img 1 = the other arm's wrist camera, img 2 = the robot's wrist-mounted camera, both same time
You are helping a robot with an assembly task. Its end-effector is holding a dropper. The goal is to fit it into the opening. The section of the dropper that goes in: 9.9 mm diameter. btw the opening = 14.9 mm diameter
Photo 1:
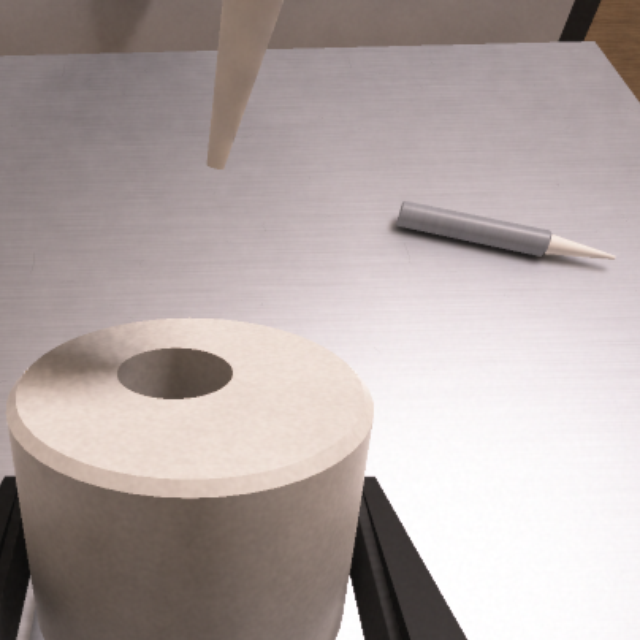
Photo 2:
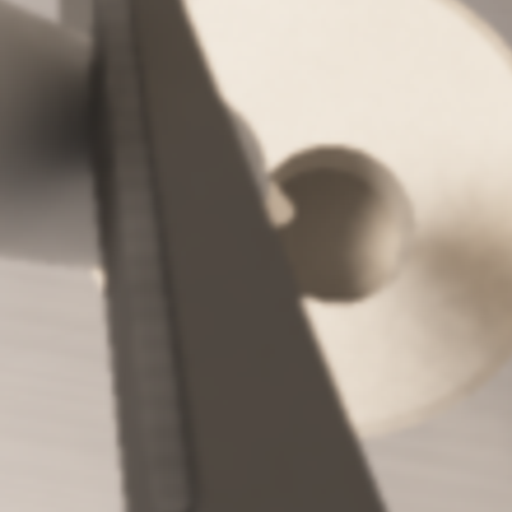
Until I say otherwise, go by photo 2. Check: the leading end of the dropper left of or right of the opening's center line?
Left

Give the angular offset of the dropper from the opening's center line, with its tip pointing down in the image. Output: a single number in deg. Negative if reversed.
+0.7

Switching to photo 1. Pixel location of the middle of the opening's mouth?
[174, 371]

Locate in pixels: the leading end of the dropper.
[215, 167]

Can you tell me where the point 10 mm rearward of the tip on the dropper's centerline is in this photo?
[237, 68]

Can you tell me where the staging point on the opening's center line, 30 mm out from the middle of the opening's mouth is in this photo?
[171, 118]

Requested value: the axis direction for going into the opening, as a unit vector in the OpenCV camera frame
[0.00, 0.86, 0.51]

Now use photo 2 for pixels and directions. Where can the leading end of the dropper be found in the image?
[280, 211]

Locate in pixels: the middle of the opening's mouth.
[333, 223]

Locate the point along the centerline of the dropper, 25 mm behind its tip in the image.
[204, 189]

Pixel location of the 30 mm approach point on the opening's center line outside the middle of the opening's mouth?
[342, 206]

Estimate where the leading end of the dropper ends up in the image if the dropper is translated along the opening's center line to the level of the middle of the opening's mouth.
[281, 224]

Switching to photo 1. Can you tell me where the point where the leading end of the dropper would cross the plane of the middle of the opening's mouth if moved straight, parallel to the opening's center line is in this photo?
[211, 368]

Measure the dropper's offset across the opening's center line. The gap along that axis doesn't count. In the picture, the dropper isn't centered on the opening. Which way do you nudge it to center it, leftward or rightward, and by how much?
Leftward, 5 mm
